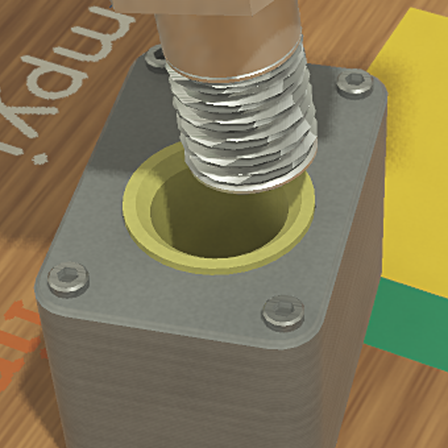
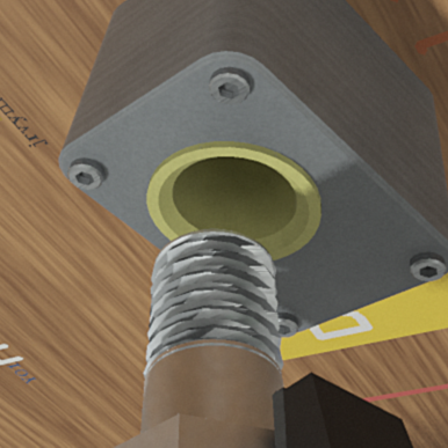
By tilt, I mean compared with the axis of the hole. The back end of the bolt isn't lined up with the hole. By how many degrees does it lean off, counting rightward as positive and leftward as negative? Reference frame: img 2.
+6°

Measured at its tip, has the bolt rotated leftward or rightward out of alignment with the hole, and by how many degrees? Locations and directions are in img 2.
Leftward, 6°

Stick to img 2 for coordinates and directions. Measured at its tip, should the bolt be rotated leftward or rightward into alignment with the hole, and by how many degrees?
Rightward, 6°

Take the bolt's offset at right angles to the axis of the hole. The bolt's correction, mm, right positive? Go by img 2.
1.8 mm

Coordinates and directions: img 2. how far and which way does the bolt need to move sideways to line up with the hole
1.8 mm right

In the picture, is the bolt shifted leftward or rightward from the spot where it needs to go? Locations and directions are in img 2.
It's shifted leftward.

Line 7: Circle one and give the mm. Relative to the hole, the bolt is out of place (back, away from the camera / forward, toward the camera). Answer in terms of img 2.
Back, away from the camera, 5.2 mm

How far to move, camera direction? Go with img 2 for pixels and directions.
5.2 mm toward the camera.

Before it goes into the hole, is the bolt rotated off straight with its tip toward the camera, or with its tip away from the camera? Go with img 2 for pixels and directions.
It's rotated with its tip away from the camera.

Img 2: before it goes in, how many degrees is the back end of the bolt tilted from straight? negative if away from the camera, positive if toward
+3°

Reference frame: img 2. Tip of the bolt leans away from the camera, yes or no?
Yes
